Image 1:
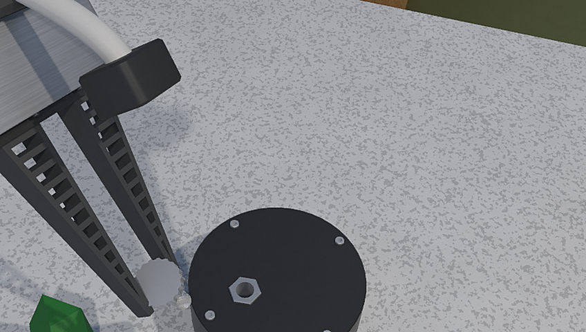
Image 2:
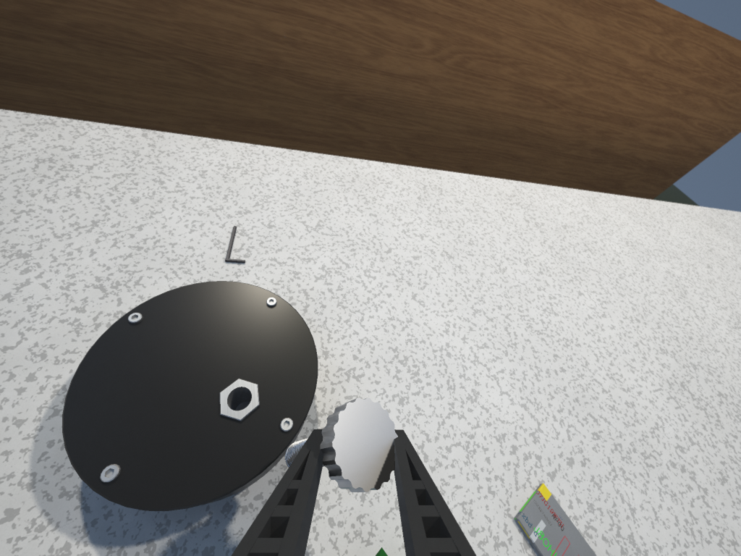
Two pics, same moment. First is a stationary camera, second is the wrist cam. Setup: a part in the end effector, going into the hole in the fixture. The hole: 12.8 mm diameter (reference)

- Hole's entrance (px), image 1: (245, 289)
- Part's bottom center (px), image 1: (182, 301)
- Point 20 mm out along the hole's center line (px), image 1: (245, 274)
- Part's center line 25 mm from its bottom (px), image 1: (173, 293)
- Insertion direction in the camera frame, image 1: [-0.05, 0.67, 0.74]
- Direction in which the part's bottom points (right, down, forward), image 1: [0.10, 0.38, 0.92]
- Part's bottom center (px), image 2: (296, 455)
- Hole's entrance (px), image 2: (239, 398)
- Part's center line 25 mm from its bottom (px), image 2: (320, 450)
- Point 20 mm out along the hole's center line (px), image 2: (235, 388)
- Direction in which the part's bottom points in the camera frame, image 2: [-0.59, 0.50, 0.64]
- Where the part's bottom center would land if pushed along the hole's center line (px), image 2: (294, 458)
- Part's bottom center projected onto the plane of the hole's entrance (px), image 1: (184, 312)
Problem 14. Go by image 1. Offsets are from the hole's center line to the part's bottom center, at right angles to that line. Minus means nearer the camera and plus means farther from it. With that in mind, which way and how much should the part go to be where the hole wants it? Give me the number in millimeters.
+13.7 mm
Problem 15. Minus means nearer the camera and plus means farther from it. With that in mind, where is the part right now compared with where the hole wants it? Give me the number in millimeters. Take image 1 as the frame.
-13.7 mm
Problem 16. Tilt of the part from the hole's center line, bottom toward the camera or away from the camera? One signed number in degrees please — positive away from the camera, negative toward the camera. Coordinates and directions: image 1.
19
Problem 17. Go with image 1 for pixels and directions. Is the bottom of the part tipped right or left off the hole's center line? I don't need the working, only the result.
Right
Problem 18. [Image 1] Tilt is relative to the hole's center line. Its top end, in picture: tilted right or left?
left
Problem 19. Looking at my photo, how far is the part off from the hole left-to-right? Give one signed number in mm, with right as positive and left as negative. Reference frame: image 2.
+34.9 mm
